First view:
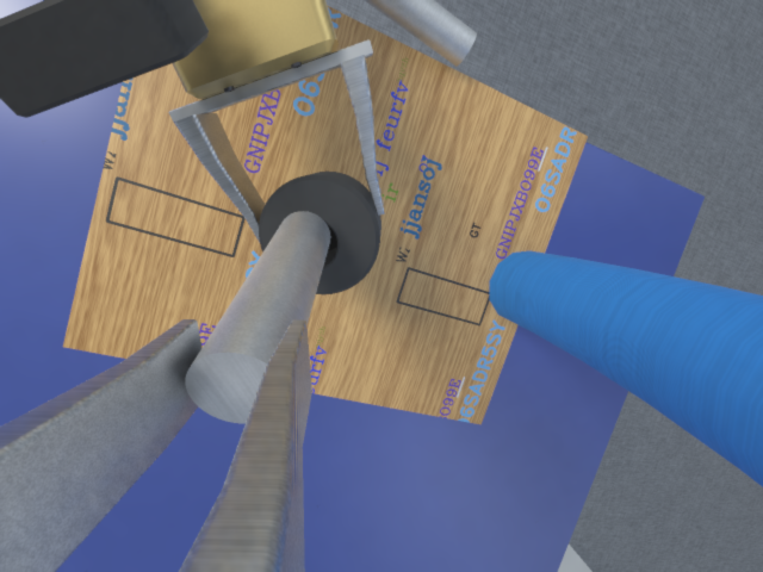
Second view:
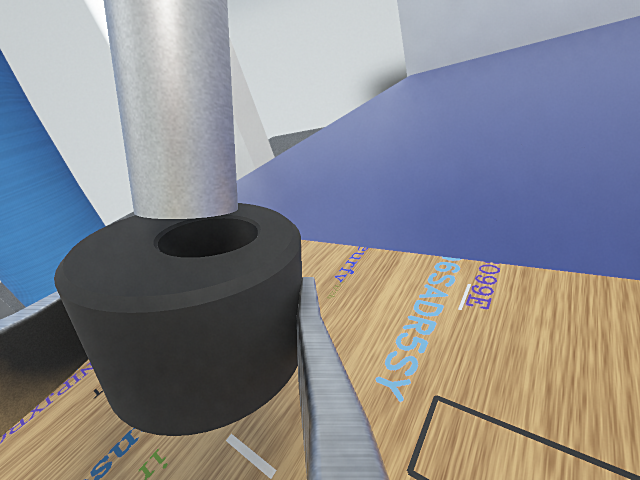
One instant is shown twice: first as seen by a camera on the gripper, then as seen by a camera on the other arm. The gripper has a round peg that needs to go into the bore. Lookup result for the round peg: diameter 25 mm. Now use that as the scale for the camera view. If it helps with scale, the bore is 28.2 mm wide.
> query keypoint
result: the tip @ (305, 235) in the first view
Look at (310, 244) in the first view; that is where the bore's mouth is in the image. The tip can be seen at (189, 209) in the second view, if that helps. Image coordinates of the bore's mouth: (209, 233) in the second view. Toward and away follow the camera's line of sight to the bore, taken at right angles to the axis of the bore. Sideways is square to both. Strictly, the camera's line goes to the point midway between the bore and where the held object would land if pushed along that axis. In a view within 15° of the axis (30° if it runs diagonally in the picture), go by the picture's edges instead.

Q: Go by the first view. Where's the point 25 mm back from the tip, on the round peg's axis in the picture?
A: (295, 257)

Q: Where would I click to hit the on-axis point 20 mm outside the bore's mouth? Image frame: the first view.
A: (302, 254)

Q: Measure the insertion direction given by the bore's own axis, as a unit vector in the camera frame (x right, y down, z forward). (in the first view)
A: [0.02, -0.34, 0.94]

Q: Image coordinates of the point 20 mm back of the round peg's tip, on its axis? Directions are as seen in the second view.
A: (181, 128)

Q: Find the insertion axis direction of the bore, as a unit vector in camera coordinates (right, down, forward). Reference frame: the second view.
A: [0.00, 0.90, 0.44]

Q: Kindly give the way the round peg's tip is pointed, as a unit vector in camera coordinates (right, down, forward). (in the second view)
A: [-0.02, 0.96, 0.27]

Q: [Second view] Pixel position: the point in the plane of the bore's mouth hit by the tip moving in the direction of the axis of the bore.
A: (195, 242)

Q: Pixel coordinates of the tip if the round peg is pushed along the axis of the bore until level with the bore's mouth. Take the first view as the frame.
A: (309, 231)

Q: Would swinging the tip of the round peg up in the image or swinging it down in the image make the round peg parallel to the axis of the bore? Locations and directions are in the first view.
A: Down

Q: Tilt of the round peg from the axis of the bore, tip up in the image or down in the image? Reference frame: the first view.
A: Up

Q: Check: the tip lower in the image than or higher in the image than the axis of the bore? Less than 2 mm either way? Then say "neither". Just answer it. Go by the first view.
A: Higher

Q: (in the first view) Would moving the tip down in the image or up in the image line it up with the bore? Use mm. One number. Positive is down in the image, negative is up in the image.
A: +6.7

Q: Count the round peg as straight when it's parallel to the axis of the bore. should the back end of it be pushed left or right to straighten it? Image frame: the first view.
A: left

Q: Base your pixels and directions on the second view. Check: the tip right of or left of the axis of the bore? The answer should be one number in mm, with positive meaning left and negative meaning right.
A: +4.1

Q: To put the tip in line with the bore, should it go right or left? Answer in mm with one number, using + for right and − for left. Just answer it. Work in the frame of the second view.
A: +4.1
